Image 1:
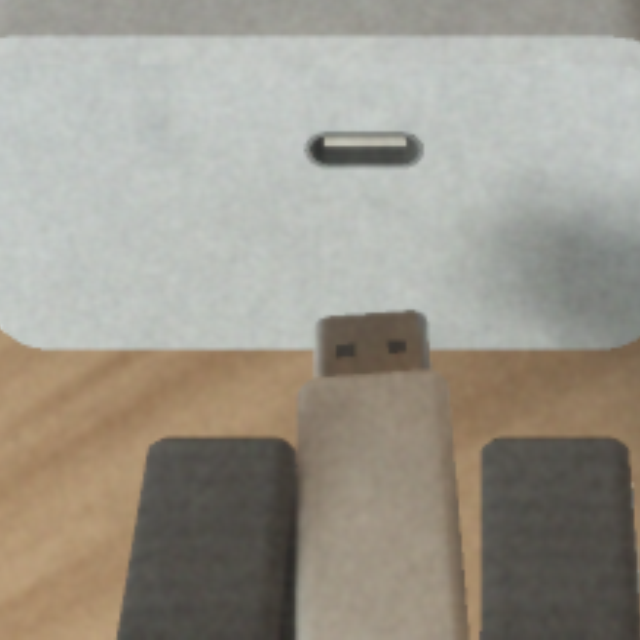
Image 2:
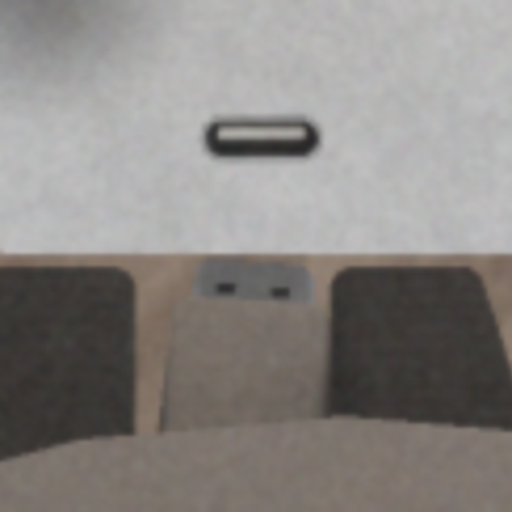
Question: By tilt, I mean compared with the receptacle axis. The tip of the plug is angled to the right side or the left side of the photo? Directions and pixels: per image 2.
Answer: It is angled to the right side.
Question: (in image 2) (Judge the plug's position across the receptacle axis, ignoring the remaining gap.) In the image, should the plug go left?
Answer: No
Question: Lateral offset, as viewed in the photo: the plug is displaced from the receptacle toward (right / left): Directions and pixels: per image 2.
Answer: Left
